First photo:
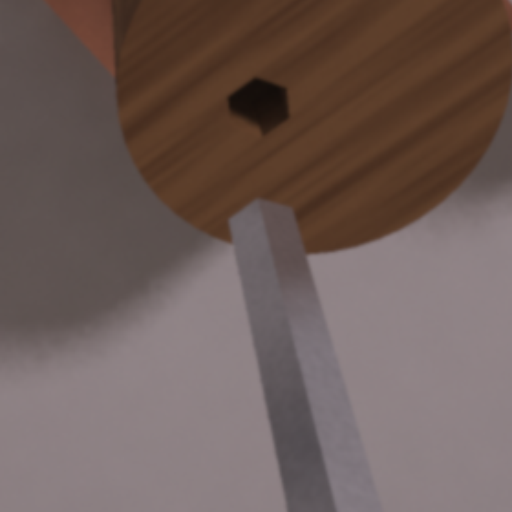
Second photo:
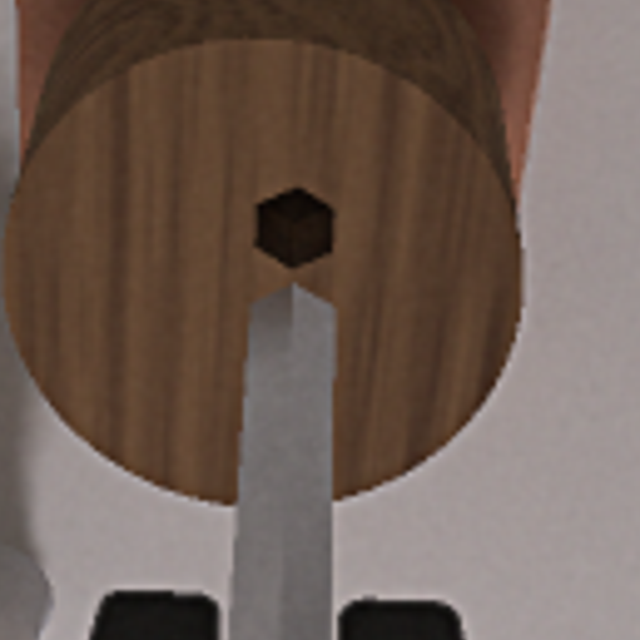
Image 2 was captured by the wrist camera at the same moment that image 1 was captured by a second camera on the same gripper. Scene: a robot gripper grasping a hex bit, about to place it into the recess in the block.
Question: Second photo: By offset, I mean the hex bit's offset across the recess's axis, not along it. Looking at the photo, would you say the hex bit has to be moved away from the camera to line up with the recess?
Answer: Yes
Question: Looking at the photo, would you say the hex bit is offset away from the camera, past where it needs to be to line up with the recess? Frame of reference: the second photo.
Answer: No
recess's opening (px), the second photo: [295, 228]
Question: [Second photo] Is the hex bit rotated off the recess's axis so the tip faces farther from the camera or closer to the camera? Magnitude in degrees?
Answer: 0°
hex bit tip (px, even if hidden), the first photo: [262, 226]
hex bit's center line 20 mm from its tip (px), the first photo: [294, 355]
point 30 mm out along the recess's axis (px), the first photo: [301, 253]
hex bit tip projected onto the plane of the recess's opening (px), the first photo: [236, 124]
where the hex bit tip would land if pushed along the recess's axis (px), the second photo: [296, 193]
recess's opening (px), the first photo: [258, 107]
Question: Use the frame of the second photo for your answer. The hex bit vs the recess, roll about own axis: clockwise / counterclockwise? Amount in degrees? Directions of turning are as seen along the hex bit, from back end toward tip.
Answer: 2° counterclockwise
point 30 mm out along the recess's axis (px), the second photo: [287, 415]
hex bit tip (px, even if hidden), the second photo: [291, 323]
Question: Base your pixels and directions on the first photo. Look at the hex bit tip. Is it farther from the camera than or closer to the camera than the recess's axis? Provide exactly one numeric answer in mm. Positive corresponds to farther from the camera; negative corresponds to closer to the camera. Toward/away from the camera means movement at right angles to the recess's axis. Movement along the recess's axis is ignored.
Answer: 1.4
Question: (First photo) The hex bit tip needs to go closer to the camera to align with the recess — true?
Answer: yes
